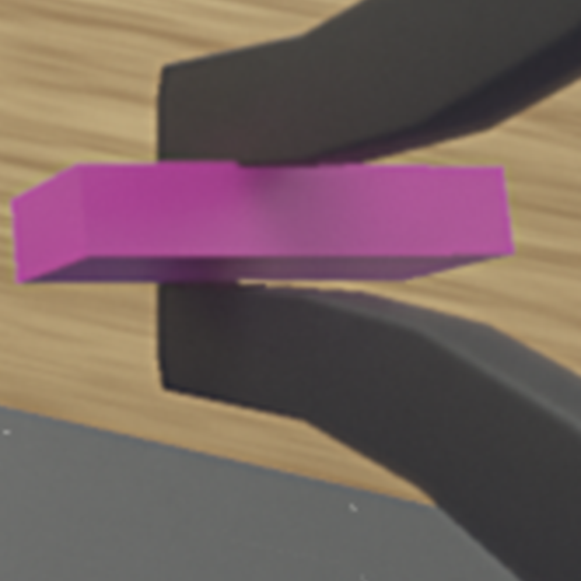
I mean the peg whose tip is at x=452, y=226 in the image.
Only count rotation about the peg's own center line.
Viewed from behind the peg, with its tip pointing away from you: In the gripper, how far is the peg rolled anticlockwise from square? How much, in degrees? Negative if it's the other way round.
10.9
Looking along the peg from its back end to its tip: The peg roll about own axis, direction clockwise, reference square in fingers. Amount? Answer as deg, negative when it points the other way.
-10.9
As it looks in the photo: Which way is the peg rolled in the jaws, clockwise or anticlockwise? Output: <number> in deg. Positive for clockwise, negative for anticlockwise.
-10.9
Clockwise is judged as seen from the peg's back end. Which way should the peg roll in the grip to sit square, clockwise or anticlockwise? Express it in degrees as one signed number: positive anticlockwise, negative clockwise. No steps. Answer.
-10.9
